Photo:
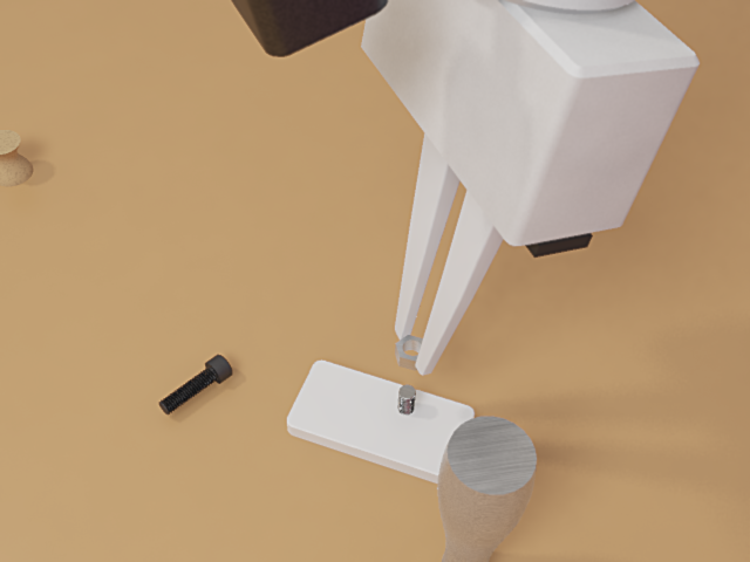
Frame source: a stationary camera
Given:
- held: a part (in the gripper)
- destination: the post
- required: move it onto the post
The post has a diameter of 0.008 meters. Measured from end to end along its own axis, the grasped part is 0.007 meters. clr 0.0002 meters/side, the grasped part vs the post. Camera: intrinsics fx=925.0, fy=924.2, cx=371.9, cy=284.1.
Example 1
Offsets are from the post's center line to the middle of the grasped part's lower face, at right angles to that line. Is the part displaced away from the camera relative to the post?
Yes
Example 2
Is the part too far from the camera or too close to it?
Too far from the camera, by 1.2 mm.
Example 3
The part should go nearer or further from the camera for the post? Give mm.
Nearer, 1.2 mm.
